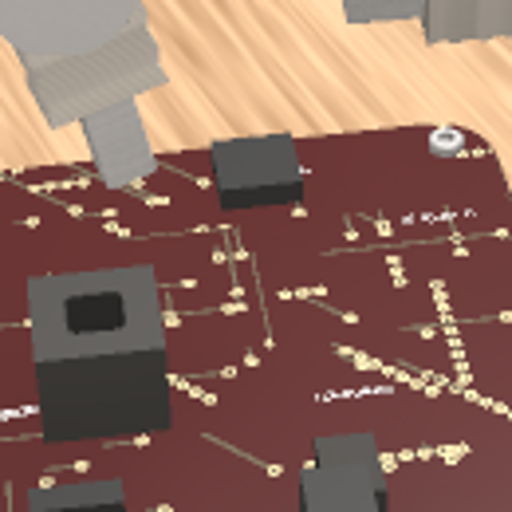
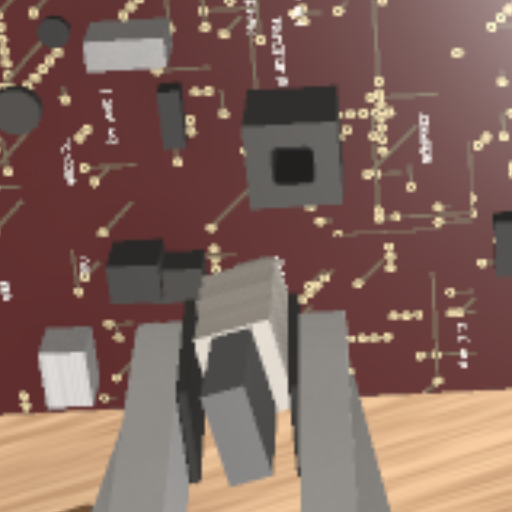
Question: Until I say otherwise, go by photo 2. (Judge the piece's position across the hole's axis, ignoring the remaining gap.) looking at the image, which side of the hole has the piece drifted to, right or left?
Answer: left
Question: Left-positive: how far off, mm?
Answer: 3.3 mm
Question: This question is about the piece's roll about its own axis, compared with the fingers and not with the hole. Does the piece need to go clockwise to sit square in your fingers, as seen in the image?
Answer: Yes
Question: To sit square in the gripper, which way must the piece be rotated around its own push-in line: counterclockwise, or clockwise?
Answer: It must be rotated clockwise, by 12 degrees.
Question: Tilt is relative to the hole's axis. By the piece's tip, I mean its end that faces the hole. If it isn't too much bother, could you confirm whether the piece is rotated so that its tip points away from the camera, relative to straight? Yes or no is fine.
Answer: Yes
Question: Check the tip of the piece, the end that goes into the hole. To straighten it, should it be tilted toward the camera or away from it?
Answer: Toward the camera
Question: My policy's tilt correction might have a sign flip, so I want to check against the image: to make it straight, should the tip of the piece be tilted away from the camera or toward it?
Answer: The tip should be tilted toward the camera.
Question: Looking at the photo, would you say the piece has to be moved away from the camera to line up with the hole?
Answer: No
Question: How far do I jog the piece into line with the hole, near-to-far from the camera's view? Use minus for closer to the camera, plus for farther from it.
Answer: -4.6 mm
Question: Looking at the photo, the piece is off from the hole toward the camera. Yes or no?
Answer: No
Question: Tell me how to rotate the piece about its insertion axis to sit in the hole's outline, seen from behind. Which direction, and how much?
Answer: Clockwise, 12 degrees
